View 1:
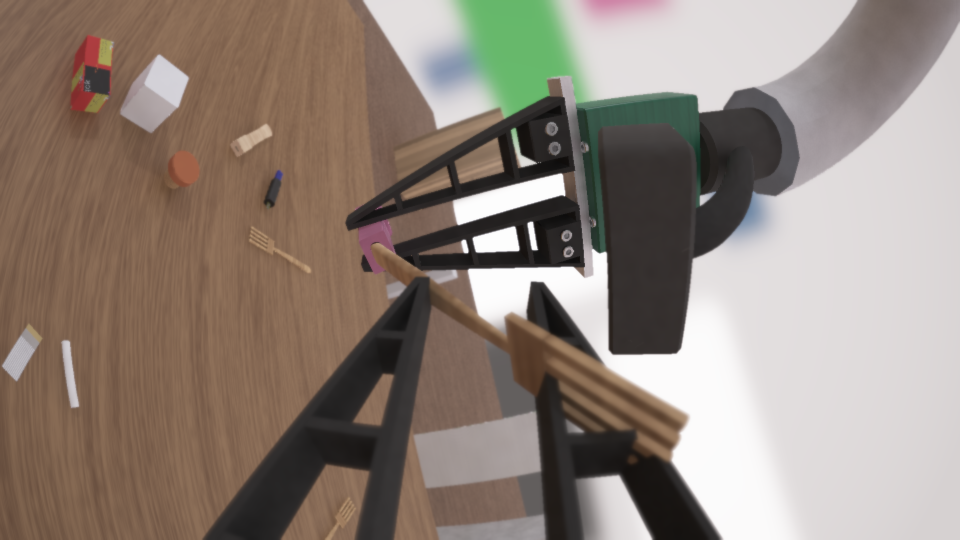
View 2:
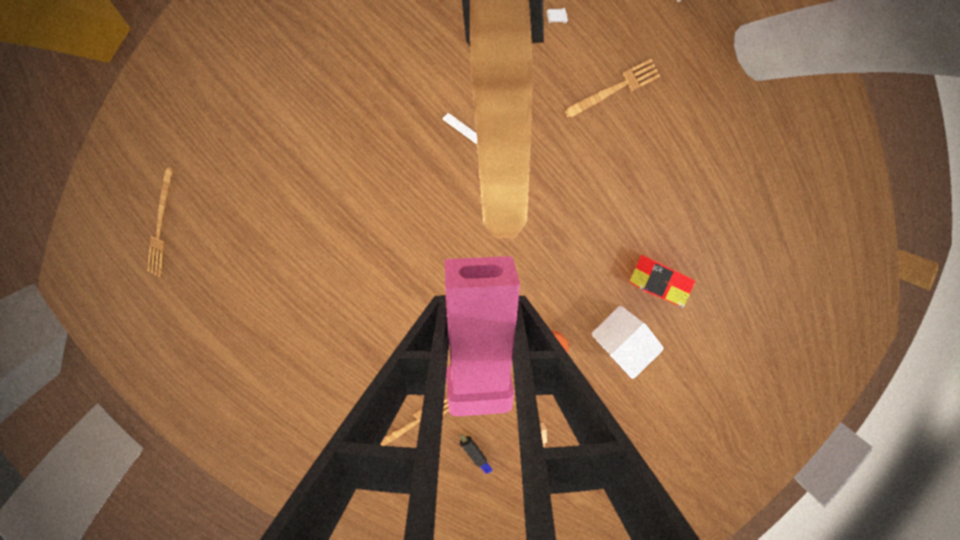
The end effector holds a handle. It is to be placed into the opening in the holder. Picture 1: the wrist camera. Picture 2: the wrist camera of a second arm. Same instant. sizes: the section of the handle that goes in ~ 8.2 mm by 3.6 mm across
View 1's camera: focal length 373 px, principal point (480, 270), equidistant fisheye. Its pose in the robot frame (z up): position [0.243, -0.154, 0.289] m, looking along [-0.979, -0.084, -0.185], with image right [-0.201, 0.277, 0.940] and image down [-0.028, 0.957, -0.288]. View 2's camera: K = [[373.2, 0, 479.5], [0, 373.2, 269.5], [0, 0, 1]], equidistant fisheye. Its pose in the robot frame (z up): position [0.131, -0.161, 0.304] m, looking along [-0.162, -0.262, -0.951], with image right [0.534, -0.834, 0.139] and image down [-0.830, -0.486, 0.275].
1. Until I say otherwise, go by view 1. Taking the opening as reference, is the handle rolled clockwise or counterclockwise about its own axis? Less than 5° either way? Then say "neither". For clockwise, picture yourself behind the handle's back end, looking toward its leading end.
clockwise
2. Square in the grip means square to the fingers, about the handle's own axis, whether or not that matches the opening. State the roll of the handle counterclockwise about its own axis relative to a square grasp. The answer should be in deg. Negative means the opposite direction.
+14
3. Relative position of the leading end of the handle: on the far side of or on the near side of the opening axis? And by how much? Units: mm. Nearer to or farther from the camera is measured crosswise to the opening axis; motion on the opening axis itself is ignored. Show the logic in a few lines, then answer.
View 1: leading end at (374, 250), opening at (378, 252)
View 2: leading end at (505, 233), opening at (480, 271)
Let g be the gap along the axis, d the offset away from view 1's camera, and s the offset to the right in view 1
s ≈ -1.5 mm
In view 1 it looks -1.1 mm out along the axis: 0.36 g + 0.93 d + 0.01 s = -1.1
In view 2 it looks 7.4 mm out along the axis: 0.8 g + 0.09 d - 0.59 s = 7.4
Solving: g = 8.7 mm, d = -4.5 mm
Answer: 4.5 mm to the near side
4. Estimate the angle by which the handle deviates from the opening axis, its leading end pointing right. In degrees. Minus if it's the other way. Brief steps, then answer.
Leading end at (374, 250)
50 mm back along its center line: (456, 309)
If it were straight, that would be at (389, 327)
The difference has a component of 71.0 px right
At about 4.26 px/mm, that's 71.0 / 4.26 = 16.7 mm
Its back end leans asin(16.7 / 50) = 20° that way, so its leading end points left
Answer: -20
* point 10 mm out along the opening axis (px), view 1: (381, 263)
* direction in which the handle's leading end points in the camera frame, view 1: [-0.62, -0.32, 0.72]
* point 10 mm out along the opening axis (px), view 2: (481, 229)
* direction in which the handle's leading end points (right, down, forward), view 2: [0.06, 0.57, 0.82]
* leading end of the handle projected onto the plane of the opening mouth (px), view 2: (503, 269)
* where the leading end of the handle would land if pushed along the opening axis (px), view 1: (373, 242)
